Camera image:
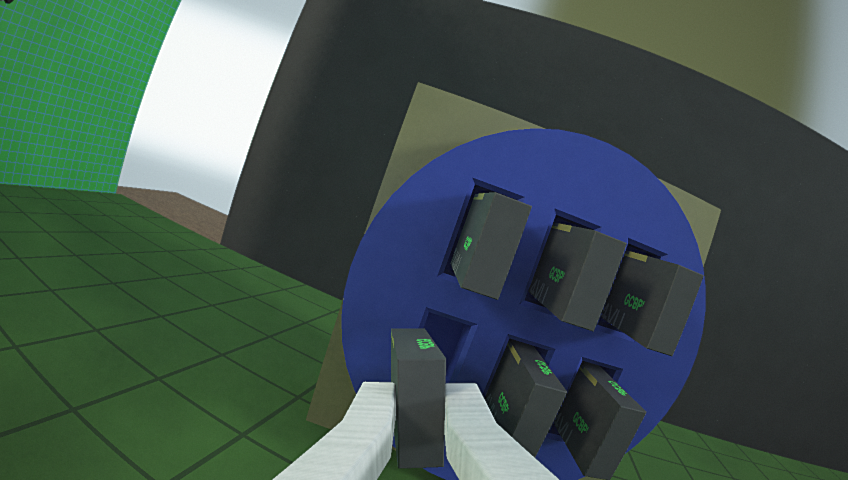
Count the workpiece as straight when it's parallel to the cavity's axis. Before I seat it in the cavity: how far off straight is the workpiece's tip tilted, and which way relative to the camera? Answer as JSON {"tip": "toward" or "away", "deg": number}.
{"tip": "away", "deg": 8}
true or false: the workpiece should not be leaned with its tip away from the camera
true
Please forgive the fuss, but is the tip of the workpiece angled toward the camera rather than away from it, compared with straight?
No
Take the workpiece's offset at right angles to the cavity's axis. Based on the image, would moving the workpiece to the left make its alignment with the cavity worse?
Yes
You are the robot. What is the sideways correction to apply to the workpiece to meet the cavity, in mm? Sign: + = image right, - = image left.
+11 mm
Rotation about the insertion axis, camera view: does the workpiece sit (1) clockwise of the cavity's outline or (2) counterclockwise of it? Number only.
2
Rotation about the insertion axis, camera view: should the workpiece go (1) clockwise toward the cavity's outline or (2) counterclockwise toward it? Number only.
1
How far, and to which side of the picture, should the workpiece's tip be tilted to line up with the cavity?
6° to the right
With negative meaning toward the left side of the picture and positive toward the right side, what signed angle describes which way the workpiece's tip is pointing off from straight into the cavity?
-6°
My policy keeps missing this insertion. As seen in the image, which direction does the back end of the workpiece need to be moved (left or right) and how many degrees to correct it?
Left, 6 degrees
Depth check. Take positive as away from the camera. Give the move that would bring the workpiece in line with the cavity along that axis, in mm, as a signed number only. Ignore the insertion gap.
+2
